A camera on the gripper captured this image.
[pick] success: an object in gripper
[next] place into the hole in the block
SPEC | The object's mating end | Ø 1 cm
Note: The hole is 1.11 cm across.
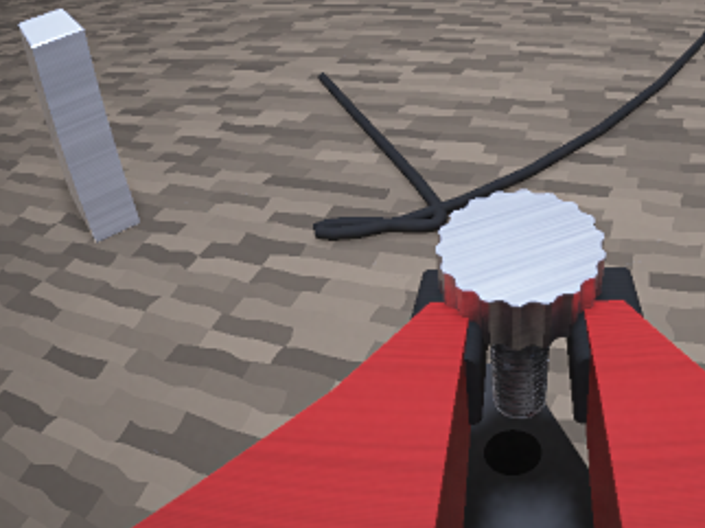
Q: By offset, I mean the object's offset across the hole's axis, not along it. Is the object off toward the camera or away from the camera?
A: away from the camera
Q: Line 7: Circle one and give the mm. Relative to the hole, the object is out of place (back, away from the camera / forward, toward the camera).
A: Back, away from the camera, 2.7 mm
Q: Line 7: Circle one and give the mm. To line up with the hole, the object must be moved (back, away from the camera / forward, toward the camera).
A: Forward, toward the camera, 2.7 mm
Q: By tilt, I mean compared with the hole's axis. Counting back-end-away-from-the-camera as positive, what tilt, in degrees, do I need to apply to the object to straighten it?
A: 6.2 degrees
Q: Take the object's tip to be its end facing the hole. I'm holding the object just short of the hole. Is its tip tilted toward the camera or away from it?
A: Away from the camera.
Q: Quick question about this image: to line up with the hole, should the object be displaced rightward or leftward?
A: It should be displaced leftward.
